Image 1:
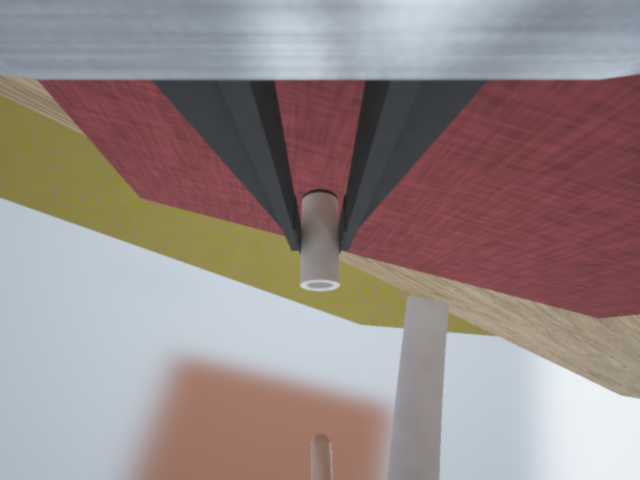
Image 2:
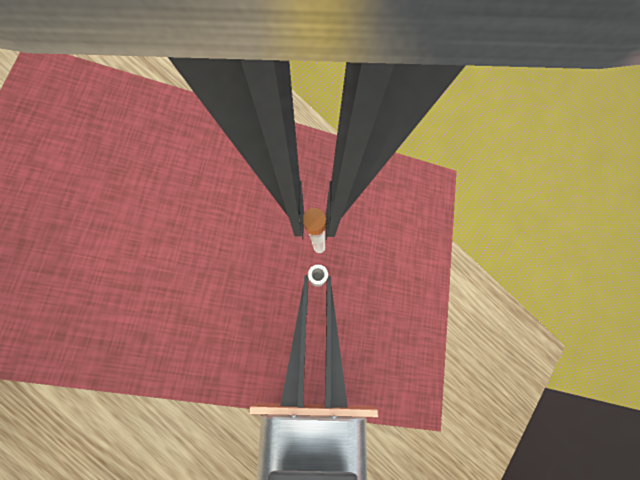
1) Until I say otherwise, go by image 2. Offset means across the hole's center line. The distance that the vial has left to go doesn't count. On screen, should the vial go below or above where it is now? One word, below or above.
below

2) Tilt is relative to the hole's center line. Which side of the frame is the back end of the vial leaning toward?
Left

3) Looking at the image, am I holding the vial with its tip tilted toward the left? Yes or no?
No

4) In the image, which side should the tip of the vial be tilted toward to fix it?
Left

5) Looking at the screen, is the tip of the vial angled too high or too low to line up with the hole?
Too high

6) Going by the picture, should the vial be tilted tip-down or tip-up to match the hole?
tip-down
